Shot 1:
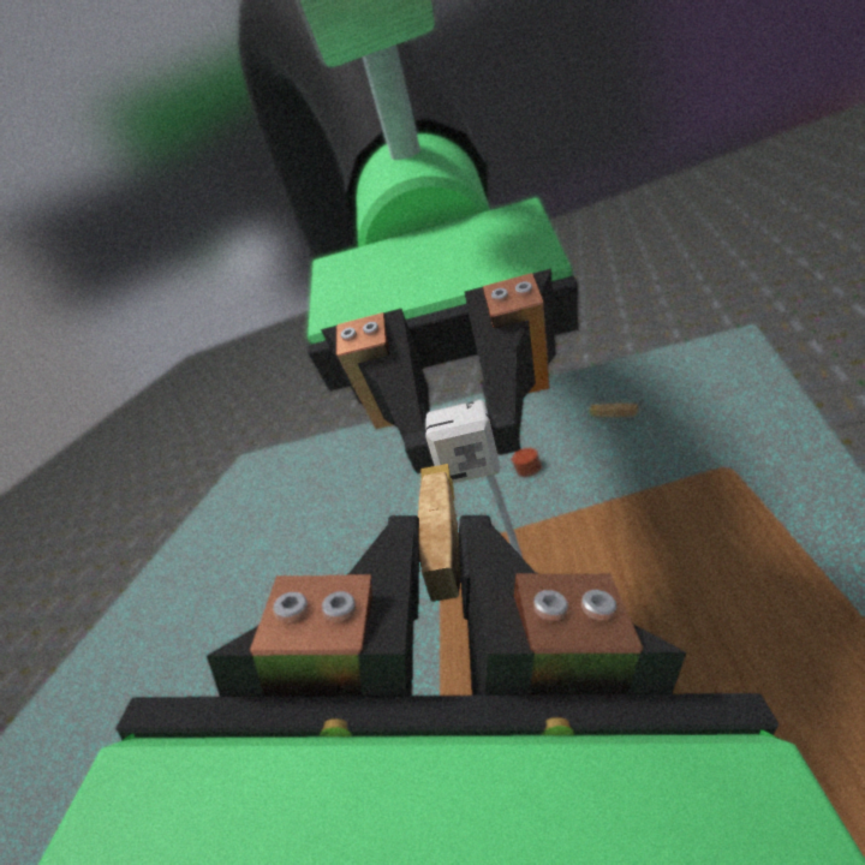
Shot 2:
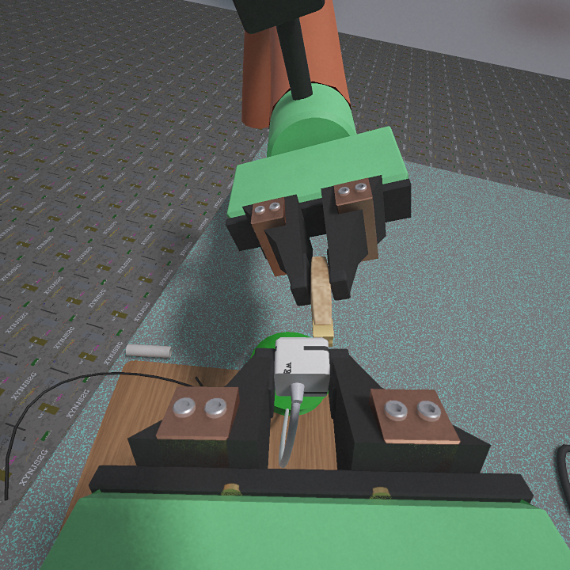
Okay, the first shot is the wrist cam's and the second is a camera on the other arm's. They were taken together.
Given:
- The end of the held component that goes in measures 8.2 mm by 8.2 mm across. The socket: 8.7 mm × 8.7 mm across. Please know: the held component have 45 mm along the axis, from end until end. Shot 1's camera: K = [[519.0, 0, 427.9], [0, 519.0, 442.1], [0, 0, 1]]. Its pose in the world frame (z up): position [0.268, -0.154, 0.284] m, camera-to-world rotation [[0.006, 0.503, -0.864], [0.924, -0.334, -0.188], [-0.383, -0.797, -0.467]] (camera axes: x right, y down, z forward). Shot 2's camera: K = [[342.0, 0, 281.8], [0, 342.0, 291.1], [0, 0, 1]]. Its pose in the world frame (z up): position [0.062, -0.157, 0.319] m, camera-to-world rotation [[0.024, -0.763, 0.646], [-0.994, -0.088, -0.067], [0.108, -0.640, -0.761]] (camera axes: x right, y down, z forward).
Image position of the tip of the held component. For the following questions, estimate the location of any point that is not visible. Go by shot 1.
[437, 476]

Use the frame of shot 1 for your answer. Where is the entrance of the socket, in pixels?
[470, 456]

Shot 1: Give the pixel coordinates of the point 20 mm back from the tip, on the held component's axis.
[438, 517]

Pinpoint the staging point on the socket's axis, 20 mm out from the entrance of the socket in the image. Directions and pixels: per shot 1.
[475, 495]

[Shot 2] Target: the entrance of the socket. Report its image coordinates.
[296, 348]

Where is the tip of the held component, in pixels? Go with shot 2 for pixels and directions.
[323, 341]

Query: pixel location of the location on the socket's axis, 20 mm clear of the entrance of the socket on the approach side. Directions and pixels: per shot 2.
[296, 308]

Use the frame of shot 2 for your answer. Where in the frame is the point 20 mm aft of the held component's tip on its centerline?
[320, 303]

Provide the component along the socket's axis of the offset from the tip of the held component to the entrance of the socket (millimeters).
4.2

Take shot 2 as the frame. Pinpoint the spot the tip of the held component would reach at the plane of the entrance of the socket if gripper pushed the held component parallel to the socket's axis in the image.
[323, 350]

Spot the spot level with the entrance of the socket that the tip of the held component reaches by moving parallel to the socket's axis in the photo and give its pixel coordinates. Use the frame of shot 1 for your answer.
[437, 469]

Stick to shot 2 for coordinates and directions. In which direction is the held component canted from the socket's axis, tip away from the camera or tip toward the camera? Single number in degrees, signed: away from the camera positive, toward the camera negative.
0.0

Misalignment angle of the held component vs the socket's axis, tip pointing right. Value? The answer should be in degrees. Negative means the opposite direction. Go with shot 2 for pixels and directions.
0.0

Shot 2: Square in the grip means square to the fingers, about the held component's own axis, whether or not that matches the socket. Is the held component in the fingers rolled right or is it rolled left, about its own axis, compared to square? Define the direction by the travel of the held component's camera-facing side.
Right

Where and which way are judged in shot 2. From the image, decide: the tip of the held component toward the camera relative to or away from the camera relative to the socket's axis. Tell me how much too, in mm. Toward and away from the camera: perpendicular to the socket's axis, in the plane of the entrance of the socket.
2.3 mm away

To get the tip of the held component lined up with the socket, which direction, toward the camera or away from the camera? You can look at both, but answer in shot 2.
Toward
